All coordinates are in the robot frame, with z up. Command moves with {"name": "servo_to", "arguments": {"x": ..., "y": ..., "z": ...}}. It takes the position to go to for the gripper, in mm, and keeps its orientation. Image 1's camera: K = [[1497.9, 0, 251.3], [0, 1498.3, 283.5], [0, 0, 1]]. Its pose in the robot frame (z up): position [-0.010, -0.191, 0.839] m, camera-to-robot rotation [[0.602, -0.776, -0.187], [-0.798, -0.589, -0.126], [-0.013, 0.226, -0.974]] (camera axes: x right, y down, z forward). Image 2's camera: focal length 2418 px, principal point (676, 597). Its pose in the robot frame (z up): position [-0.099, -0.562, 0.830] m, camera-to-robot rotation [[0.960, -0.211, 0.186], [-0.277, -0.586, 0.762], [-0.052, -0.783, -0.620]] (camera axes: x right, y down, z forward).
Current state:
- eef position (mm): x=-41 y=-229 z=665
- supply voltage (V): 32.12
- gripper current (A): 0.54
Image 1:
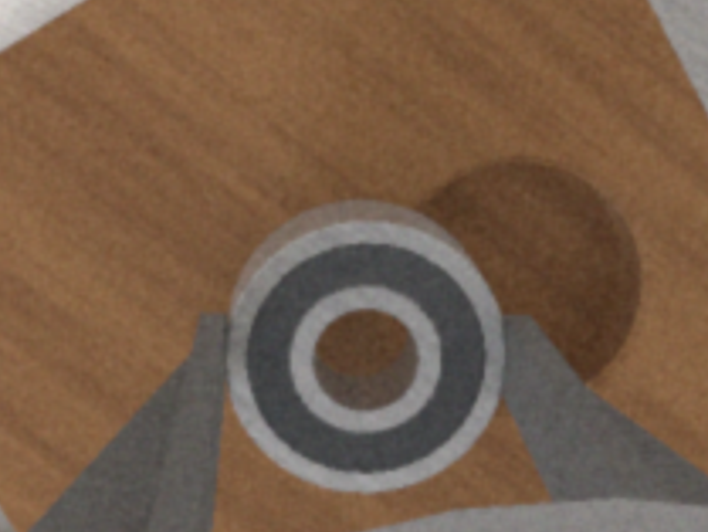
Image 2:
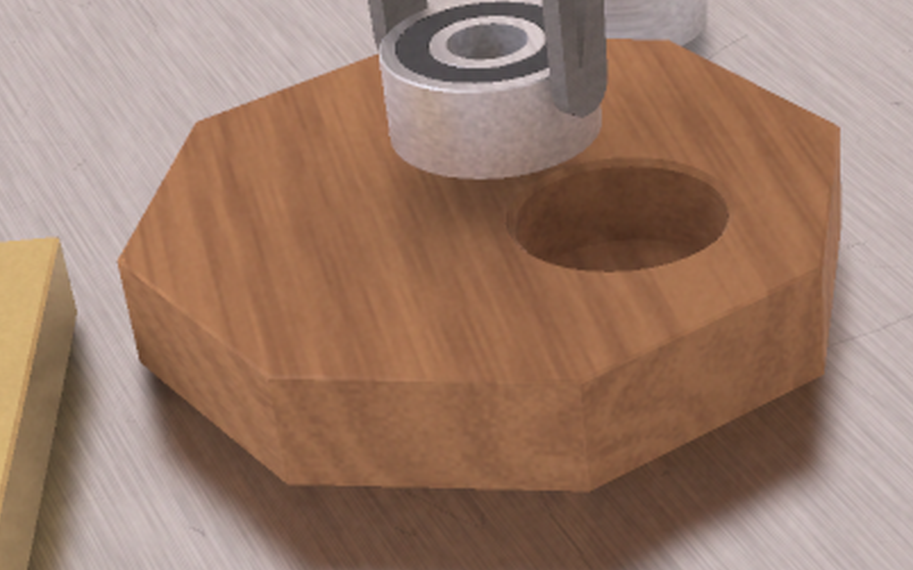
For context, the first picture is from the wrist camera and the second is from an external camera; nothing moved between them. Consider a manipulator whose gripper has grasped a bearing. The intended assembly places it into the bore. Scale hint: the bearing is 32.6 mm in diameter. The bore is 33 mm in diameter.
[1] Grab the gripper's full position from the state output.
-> x=-41 y=-229 z=665

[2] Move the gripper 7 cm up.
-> {"name": "servo_to", "arguments": {"x": -41, "y": -229, "z": 735}}

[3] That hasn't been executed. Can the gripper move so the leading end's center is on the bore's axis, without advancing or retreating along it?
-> {"name": "servo_to", "arguments": {"x": -26, "y": -244, "z": 665}}
